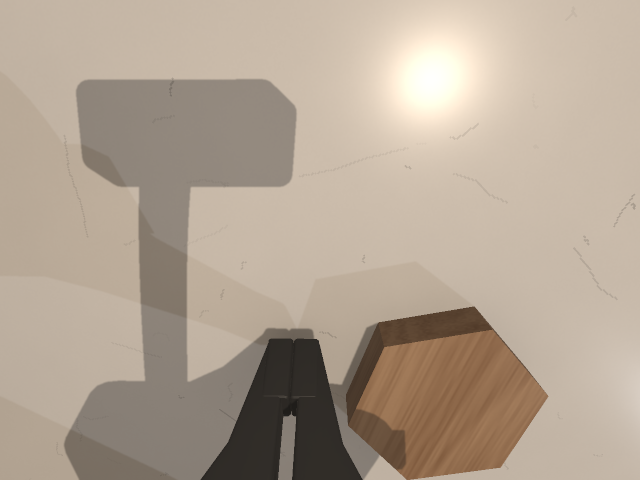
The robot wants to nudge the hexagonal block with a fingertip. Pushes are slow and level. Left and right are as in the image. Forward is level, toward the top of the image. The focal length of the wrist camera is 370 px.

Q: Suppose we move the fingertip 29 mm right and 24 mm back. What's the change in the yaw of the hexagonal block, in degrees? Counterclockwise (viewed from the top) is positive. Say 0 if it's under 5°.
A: 25
